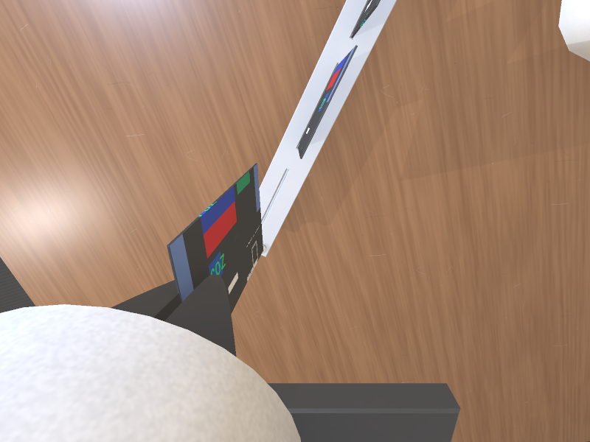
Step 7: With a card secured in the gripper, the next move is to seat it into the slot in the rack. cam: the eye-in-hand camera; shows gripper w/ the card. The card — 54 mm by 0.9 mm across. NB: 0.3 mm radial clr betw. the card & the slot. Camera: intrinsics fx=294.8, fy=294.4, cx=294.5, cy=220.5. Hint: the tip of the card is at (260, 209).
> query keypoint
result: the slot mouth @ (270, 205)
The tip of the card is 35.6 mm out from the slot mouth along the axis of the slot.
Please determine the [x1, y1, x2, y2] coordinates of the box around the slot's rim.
[254, 170, 288, 237]
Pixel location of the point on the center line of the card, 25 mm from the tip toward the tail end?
(246, 229)
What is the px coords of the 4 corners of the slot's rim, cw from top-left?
(286, 170), (288, 171), (256, 237), (254, 236)
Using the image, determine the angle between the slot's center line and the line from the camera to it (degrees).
17
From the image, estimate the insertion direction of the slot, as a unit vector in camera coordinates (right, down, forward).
[-0.01, -0.33, 0.94]
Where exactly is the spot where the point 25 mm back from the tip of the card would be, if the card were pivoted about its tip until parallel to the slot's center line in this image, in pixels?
(254, 224)
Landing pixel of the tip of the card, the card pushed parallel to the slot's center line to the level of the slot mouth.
(265, 194)
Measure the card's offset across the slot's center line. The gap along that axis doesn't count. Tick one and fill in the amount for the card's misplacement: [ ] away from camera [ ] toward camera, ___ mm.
Toward camera, 7 mm
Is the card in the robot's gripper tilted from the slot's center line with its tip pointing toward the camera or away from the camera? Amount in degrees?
10° toward
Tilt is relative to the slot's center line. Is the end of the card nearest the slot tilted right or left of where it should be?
right
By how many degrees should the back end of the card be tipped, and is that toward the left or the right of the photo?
8°, toward the right.
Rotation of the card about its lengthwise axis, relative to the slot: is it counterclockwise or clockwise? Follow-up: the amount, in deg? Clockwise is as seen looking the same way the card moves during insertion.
26° counterclockwise
